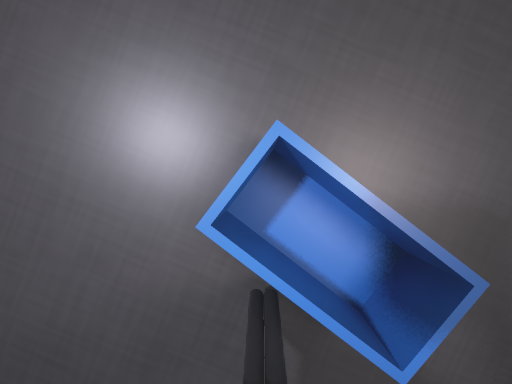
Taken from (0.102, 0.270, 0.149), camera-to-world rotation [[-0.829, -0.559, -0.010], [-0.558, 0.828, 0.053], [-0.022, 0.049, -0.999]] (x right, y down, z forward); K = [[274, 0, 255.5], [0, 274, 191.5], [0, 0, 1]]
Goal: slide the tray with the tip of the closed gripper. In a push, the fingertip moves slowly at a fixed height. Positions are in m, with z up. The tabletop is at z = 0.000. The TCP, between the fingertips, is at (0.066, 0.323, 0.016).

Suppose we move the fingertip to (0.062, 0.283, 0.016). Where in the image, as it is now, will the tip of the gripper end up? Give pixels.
(315, 246)

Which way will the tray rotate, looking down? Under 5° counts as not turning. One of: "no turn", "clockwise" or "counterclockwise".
no turn

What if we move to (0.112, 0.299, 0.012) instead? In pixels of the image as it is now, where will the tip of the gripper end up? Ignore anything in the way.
(213, 214)
